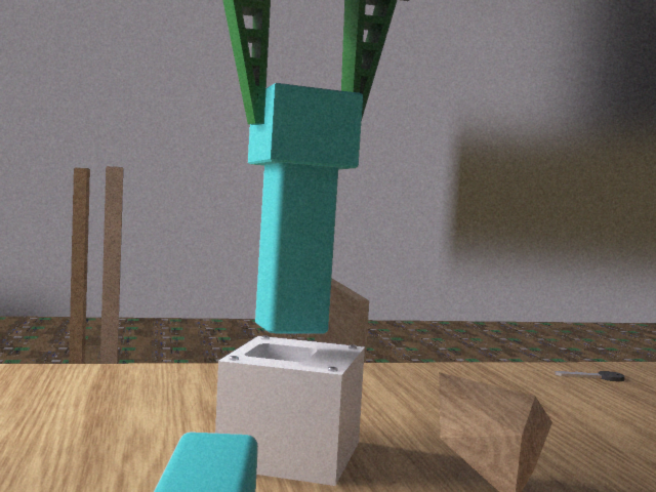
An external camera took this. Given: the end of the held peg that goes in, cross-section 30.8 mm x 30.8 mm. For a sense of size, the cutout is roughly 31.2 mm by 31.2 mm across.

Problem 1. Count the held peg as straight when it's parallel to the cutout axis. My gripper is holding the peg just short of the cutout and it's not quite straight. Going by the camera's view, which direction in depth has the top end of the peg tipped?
Away from the camera
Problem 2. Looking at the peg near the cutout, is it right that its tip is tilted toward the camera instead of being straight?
Yes
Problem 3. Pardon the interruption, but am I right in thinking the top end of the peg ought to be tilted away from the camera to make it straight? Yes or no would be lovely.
No
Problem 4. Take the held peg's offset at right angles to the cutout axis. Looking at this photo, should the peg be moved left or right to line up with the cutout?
It should be moved left.
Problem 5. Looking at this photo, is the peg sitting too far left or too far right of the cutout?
It's sitting too far right.
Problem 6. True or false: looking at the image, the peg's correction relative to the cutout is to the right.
False
